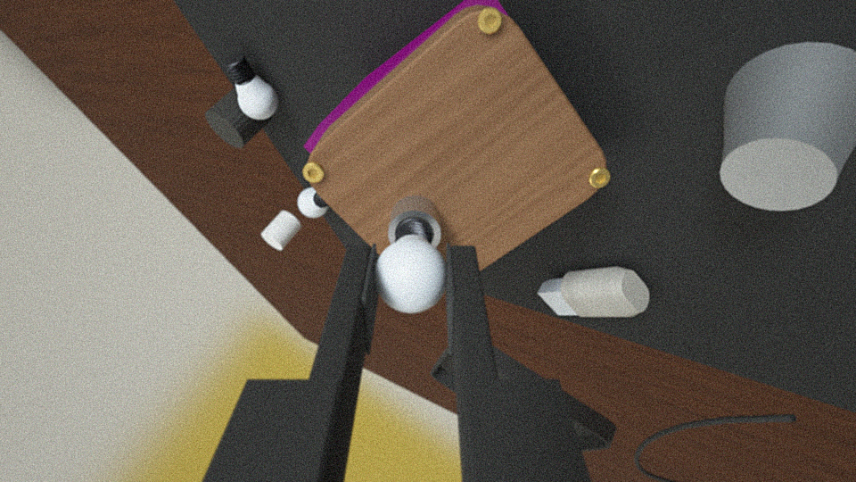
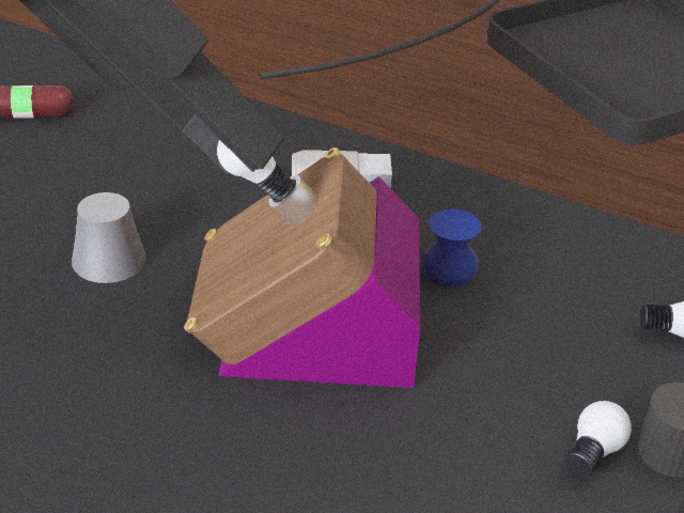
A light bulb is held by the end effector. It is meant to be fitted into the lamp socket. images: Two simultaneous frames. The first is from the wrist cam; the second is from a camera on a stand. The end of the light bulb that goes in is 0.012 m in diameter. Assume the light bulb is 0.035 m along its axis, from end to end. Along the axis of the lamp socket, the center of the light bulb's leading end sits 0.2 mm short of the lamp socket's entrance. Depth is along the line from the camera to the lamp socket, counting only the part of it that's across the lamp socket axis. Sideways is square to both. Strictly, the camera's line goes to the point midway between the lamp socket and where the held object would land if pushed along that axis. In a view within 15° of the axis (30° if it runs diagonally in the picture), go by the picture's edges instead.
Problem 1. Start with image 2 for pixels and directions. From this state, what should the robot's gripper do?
It's lined up and straight, so push it straight in.
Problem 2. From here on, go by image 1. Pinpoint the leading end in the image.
(413, 233)
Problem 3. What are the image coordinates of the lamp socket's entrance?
(414, 234)
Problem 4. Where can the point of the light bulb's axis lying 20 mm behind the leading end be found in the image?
(411, 265)
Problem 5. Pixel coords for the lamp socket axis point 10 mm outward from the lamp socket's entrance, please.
(413, 249)
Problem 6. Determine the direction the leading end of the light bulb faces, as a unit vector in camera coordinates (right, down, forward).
[0.00, -0.48, 0.88]
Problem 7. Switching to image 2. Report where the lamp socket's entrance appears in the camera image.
(284, 190)
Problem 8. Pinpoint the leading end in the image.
(284, 191)
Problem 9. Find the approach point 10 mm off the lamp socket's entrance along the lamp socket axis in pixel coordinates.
(268, 174)
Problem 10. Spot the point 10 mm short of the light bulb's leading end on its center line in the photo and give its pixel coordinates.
(267, 175)
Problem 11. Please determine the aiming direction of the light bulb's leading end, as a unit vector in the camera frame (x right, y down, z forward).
[0.64, 0.62, 0.45]
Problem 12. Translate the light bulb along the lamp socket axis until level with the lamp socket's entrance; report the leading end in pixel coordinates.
(284, 191)
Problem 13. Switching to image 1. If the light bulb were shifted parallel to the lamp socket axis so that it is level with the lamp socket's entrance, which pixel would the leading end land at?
(413, 233)
